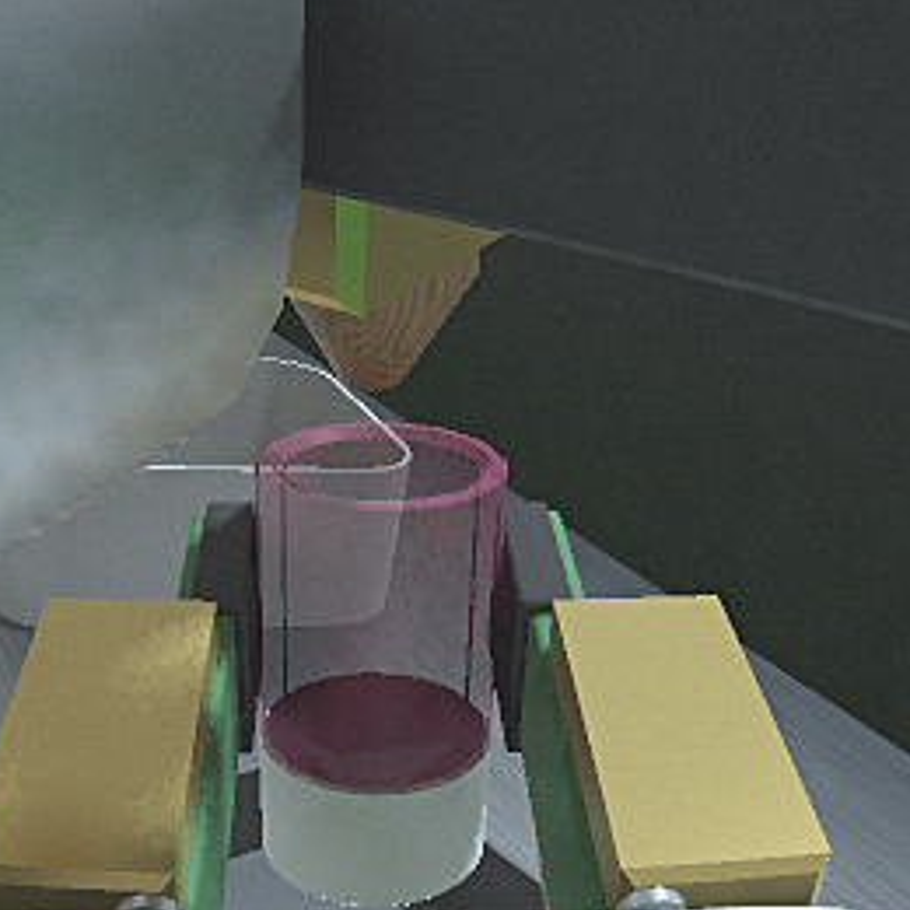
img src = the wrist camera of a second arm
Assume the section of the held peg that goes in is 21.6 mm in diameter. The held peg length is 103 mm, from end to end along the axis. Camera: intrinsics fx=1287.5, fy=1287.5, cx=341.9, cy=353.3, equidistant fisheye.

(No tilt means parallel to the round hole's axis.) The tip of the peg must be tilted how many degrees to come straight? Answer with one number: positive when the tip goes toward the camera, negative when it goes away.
+9.4°
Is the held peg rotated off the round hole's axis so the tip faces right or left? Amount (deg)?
1.2° left
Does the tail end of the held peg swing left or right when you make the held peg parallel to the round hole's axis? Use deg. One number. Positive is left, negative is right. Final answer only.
1.2
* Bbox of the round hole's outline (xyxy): [281, 428, 479, 496]
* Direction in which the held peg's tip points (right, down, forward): [-0.02, 0.91, 0.41]
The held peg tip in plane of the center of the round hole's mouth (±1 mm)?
No
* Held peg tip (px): [370, 376]
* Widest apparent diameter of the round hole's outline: 199 px
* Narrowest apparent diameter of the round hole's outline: 67 px
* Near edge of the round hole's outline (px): [380, 496]
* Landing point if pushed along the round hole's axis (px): [369, 455]
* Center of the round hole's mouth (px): [380, 460]
